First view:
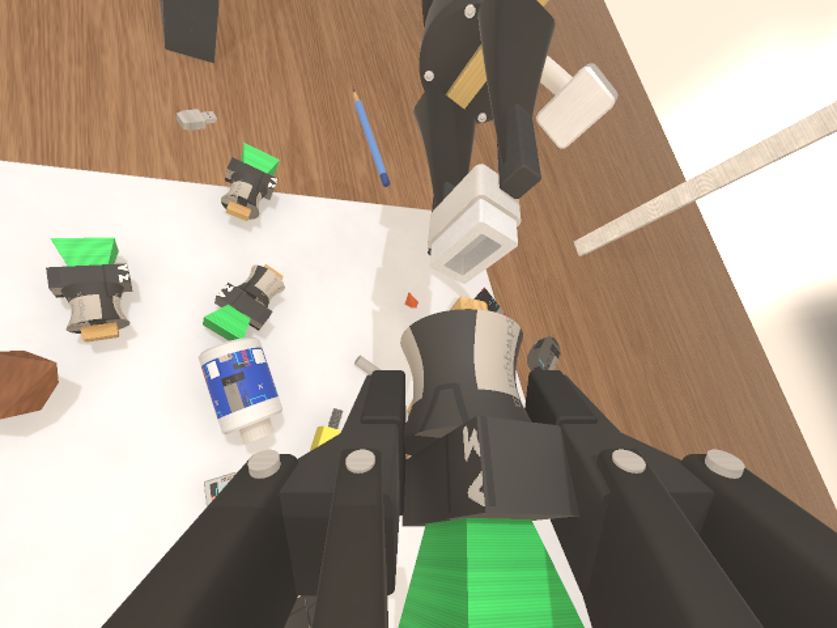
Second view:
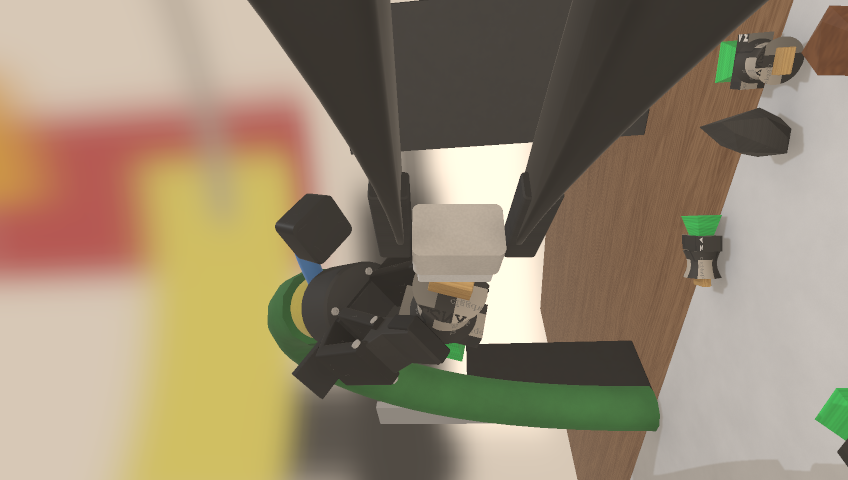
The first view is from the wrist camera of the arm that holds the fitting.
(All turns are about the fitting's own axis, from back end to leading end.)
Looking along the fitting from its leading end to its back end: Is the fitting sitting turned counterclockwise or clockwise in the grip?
Counterclockwise
